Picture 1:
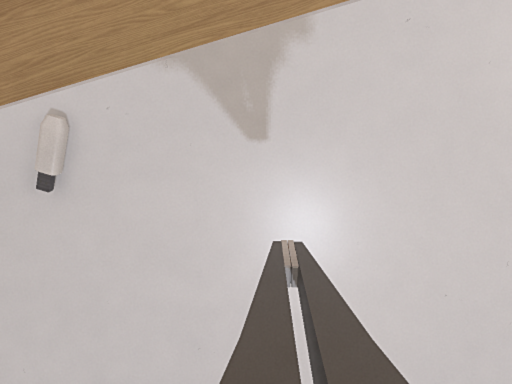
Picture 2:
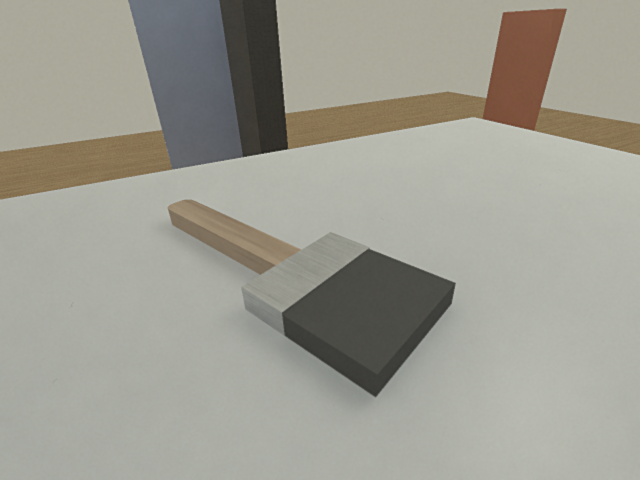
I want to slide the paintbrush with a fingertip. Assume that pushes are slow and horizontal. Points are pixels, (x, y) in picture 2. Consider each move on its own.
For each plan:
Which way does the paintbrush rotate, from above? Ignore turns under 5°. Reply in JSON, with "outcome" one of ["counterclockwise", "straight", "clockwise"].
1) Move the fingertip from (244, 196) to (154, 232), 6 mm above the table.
{"outcome": "counterclockwise"}
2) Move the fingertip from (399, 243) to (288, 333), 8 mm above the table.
{"outcome": "clockwise"}
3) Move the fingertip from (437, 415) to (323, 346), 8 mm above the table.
{"outcome": "clockwise"}
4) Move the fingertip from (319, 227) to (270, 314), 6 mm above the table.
{"outcome": "counterclockwise"}
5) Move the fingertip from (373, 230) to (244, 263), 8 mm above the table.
{"outcome": "counterclockwise"}
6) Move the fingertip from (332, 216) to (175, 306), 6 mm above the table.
{"outcome": "counterclockwise"}
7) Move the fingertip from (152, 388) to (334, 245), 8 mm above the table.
{"outcome": "counterclockwise"}
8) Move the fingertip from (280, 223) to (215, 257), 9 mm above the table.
{"outcome": "counterclockwise"}
